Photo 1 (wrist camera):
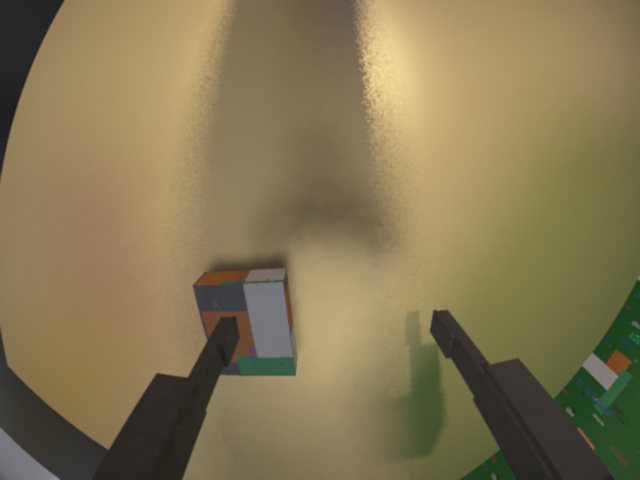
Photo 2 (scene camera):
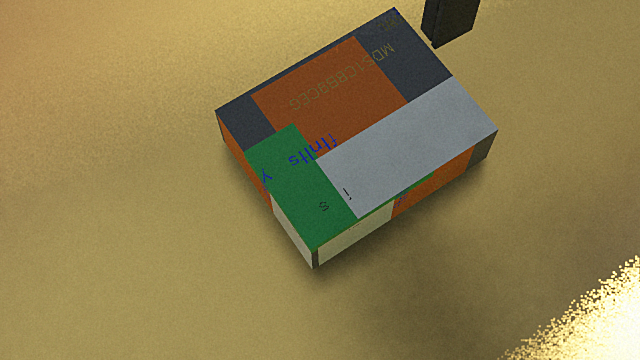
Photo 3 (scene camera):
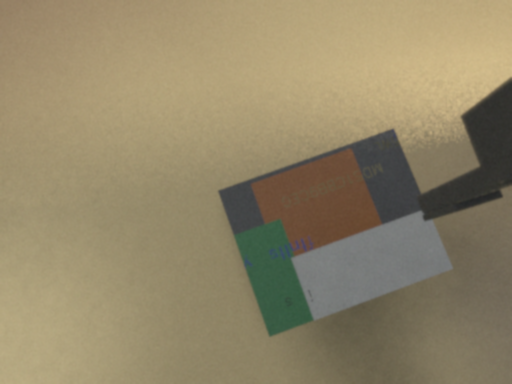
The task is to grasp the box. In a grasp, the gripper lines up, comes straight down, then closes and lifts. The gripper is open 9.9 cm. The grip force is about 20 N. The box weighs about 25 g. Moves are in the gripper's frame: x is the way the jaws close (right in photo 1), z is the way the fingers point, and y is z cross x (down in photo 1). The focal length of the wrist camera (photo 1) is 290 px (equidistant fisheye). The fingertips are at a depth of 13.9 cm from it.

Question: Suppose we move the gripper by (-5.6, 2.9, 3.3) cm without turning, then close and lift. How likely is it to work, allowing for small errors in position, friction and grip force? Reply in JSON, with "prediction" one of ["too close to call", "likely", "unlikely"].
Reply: {"prediction": "too close to call"}
